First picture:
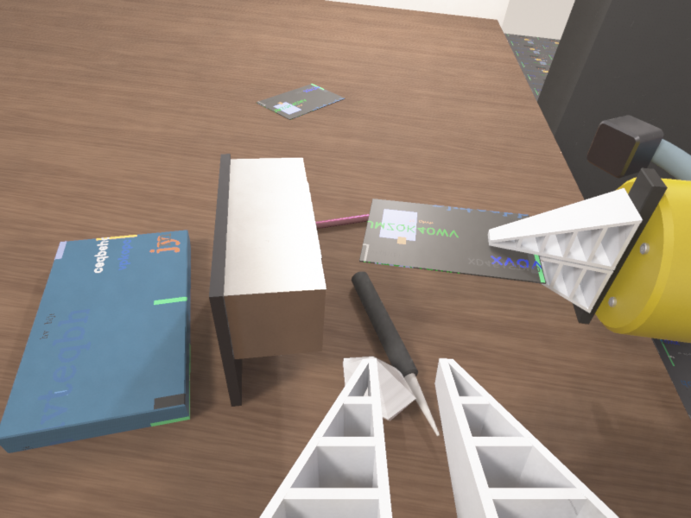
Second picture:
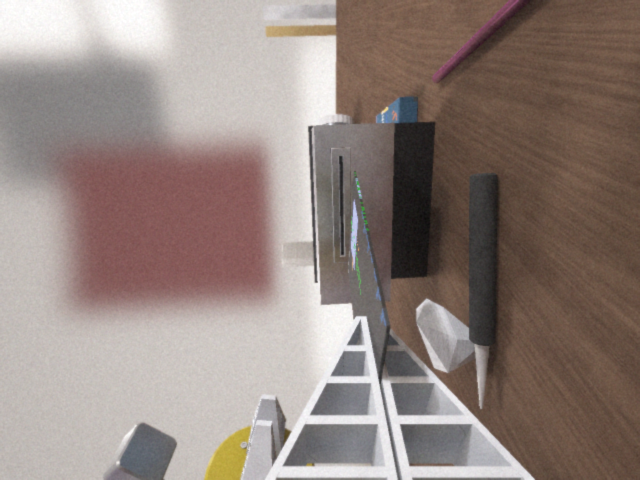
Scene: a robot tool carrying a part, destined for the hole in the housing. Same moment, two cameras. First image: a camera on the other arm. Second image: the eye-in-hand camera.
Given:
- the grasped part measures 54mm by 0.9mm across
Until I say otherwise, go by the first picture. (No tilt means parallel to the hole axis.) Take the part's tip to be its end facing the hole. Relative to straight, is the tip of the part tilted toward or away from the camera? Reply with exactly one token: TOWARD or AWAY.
AWAY

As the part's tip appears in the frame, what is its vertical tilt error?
Tip tilted up

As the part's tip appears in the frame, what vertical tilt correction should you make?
Tip tilted down

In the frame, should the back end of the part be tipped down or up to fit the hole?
up

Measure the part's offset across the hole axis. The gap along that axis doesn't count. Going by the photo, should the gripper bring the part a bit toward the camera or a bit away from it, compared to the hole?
A bit away from the camera, 2 mm.

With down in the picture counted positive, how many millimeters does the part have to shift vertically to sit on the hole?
-3 mm
